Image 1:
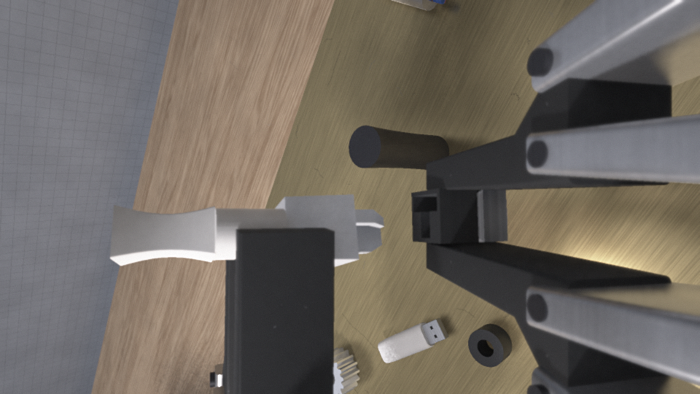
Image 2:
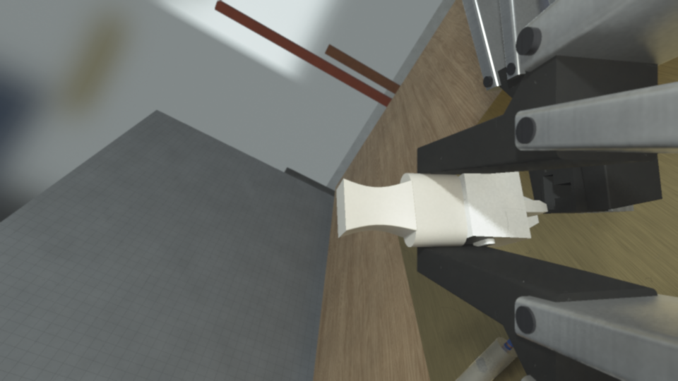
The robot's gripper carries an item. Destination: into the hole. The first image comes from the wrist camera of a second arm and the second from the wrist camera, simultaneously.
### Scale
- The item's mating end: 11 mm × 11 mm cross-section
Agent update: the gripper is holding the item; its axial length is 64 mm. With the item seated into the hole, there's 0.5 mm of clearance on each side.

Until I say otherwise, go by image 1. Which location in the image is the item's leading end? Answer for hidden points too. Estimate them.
[378, 232]
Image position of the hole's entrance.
[425, 216]
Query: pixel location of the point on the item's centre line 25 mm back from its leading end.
[292, 234]
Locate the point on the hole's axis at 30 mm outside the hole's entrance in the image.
[321, 217]
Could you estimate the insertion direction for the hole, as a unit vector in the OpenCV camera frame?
[0.93, 0.01, 0.36]
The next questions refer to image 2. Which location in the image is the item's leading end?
[539, 210]
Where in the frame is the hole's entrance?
[557, 191]
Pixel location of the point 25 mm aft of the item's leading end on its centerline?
[467, 210]
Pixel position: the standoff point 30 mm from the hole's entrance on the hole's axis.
[476, 191]
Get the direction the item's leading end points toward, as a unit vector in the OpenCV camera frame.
[0.98, 0.02, 0.19]
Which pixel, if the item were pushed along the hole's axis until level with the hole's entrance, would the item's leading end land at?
[569, 210]
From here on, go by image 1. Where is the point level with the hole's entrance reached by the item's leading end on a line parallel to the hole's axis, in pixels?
[413, 232]
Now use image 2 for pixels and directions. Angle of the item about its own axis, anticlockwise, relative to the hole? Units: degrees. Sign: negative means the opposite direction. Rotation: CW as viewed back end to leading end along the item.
11
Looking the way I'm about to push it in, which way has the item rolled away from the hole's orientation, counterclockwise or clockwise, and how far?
Counterclockwise, 11°.
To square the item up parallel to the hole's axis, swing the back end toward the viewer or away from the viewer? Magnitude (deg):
1 degree toward
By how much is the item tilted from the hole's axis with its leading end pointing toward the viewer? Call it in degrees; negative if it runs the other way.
1
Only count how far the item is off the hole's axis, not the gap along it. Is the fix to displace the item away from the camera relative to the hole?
Yes
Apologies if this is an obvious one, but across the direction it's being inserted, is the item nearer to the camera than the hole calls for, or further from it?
nearer
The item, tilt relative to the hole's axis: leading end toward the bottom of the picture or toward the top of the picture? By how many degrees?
1 degree down
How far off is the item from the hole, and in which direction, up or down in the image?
6 mm down
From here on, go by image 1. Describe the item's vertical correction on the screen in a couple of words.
Move it up
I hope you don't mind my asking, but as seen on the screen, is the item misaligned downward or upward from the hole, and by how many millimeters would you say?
Downward, 4 mm
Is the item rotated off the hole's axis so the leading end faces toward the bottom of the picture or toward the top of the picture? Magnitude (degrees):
0 degrees
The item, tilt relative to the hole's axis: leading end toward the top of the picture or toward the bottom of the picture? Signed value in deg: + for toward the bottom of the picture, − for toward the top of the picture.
0
